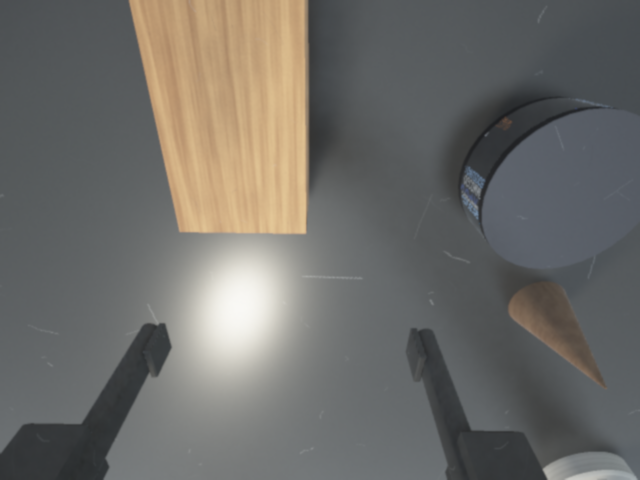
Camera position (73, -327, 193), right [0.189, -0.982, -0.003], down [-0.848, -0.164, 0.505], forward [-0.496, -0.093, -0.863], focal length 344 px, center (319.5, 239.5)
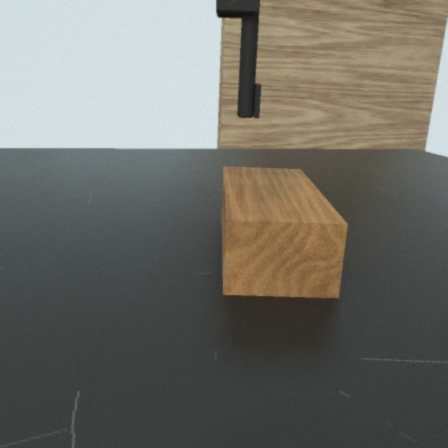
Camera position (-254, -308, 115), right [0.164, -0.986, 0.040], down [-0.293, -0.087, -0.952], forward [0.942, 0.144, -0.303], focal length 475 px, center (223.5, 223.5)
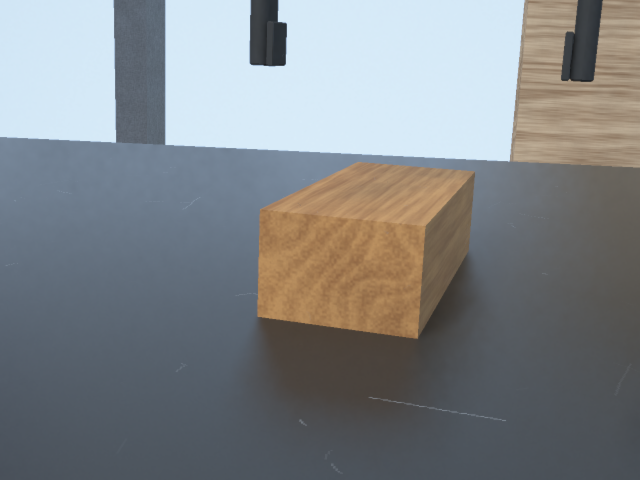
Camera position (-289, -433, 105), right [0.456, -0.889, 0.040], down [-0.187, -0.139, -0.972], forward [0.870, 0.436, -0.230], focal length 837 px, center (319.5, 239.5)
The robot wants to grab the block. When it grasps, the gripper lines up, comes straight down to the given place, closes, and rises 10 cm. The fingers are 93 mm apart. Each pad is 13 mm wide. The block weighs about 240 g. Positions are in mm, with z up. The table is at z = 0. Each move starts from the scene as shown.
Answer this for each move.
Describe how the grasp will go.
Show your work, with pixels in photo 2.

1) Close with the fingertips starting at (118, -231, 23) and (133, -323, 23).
Open fingertips: (201, 189) and (314, 193)
Their height above the table: 23 mm
Way in: clear.
The fingers overlap it by 19 mm from their tips.
Width at the pads: 62 mm
Once gripped, the pads press on it head-on.
Weight: about 240 g
Center of mass: (269, 219), 72 mm horizontally from the middle of where it's gripped
The pads can hold that.
Answer: It's held firmly, and lifts cleanly.

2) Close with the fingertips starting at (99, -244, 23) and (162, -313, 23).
Open fingertips: (212, 196) and (302, 185)
Their height above the table: 23 mm
Way in: clear.
The fingers overlap it by 20 mm from their tips.
They meet a corner or a slope.
That's too steep for friction to hold.
Answer: It slips out as the fingers close.

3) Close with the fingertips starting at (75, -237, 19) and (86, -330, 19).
Open fingertips: (197, 209) and (324, 215)
Their height above the table: 19 mm
Way in: clear.
The fingers overlap it by 24 mm from their tips.
Width at the pads: 63 mm
Once gripped, the pads press on it about 5° from head-on.
Weight: about 240 g
Center of mass: (269, 219), 25 mm horizontally from the middle of where it's gripped
The pads can hold that.
Answer: It's held firmly, and lifts cleanly.

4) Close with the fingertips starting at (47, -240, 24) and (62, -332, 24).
Open fingertips: (192, 213) and (329, 218)
Their height above the table: 24 mm
Way in: clear.
The fingers overlap it by 19 mm from their tips.
Width at the pads: 63 mm
Once gripped, the pads press on it head-on.
Weight: about 240 g
Center of mass: (269, 219), 1 mm horizontally from the middle of where it's gripped
The pads can hold that.
Answer: It's held firmly, and lifts cleanly.

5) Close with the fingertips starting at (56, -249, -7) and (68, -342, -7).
Open fingertips: (207, 252) and (338, 259)
Their height above the table: -7 mm
Way in: a finger hits the table at (341, 247).
Answer: A finger hits the table on the way in.

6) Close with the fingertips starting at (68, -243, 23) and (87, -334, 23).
Open fingertips: (202, 206) and (330, 209)
Their height above the table: 23 mm
Way in: clear.
The fingers overlap it by 19 mm from their tips.
Width at the pads: 63 mm
Once gripped, the pads press on it head-on.
Weight: about 240 g
Center of mass: (269, 219), 21 mm horizontally from the middle of where it's gripped
The pads can hold that.
Answer: It's held firmly, and lifts cleanly.

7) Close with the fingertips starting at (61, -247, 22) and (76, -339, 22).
Open fingertips: (206, 210) and (338, 215)
Their height above the table: 22 mm
Way in: clear.
The fingers overlap it by 20 mm from their tips.
Width at the pads: 63 mm
Once gripped, the pads press on it head-on.
Weight: about 240 g
Center of mass: (269, 219), 12 mm horizontally from the middle of where it's gripped
The pads can hold that.
Answer: It's held firmly, and lifts cleanly.

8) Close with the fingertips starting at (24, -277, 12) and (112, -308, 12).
Open fingertips: (241, 246) and (294, 213)
Their height above the table: 12 mm
Way in: a finger hits the block at (252, 202).
Answer: A finger hits the block on the way in.
